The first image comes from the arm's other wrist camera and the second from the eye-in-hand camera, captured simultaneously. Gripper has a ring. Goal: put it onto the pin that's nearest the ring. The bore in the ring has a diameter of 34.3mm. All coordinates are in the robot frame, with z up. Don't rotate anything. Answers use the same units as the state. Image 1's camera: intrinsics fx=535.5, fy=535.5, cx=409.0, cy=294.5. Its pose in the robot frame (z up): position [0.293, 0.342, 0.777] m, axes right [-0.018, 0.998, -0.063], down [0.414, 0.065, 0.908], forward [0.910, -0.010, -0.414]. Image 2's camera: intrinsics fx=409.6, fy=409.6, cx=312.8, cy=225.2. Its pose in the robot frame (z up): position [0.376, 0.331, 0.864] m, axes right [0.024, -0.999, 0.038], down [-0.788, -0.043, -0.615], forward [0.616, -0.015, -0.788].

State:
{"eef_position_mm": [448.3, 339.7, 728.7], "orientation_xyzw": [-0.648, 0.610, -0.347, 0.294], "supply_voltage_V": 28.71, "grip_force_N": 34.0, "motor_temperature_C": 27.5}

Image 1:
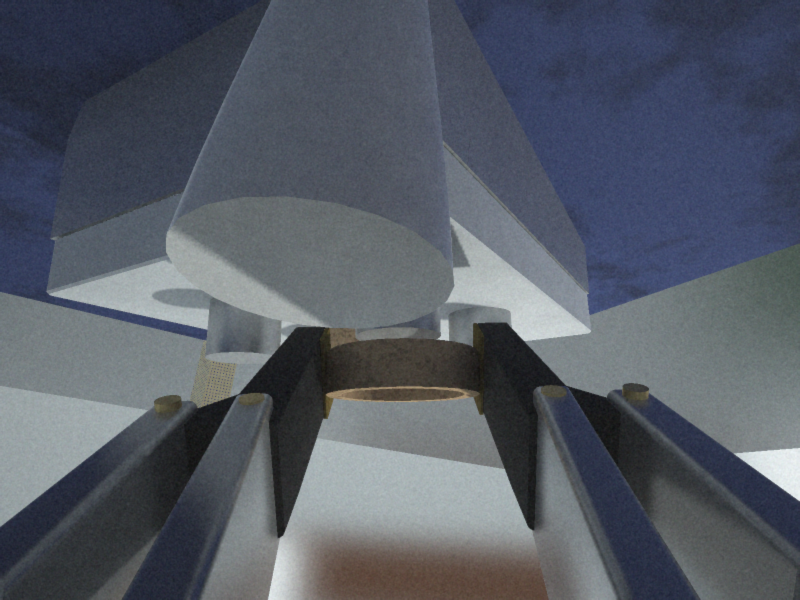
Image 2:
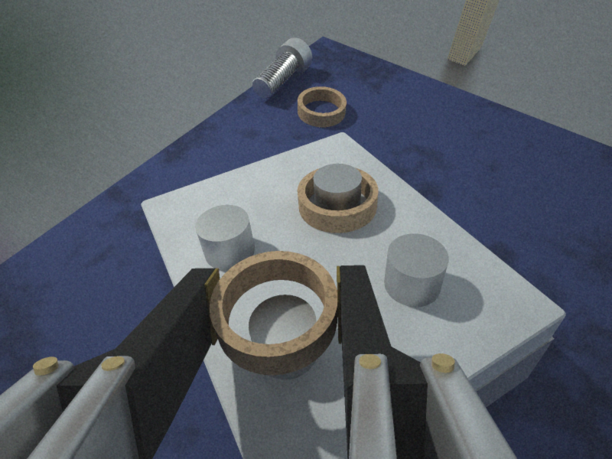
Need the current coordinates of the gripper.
[448.3, 339.7, 728.7]

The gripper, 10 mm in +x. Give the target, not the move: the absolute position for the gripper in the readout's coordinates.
[458.3, 339.7, 728.7]

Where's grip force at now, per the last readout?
34.0 N
